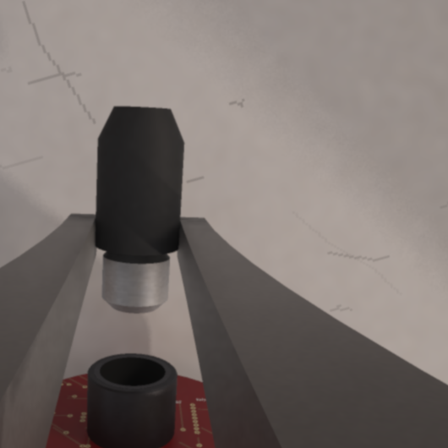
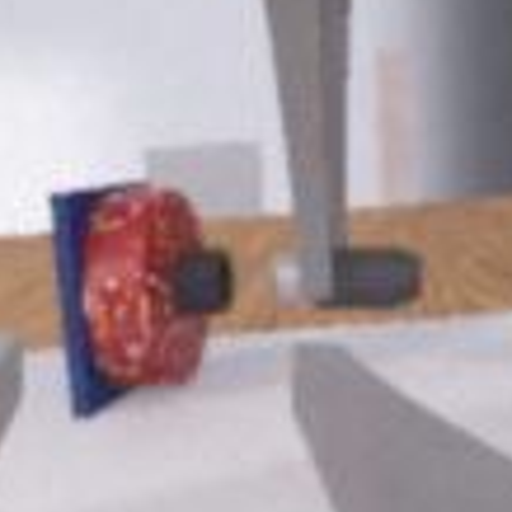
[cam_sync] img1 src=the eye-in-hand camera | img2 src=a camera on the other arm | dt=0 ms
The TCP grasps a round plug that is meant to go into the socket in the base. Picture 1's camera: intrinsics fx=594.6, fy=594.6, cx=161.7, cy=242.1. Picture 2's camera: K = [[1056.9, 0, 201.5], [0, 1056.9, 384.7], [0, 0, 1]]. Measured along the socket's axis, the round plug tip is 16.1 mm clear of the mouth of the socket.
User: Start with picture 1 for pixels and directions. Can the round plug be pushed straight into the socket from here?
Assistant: Yes. It's lined up and straight, so guide it straight in.
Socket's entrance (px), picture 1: (132, 371)
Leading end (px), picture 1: (134, 306)
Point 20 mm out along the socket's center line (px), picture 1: (135, 289)
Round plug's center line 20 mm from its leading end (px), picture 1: (138, 219)
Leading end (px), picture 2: (275, 278)
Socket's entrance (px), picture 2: (225, 280)
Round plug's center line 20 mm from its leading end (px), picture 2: (339, 278)
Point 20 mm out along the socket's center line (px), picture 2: (287, 278)
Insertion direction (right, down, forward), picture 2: [-0.95, 0.01, 0.31]
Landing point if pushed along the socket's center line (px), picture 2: (225, 280)
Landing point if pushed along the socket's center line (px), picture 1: (132, 371)
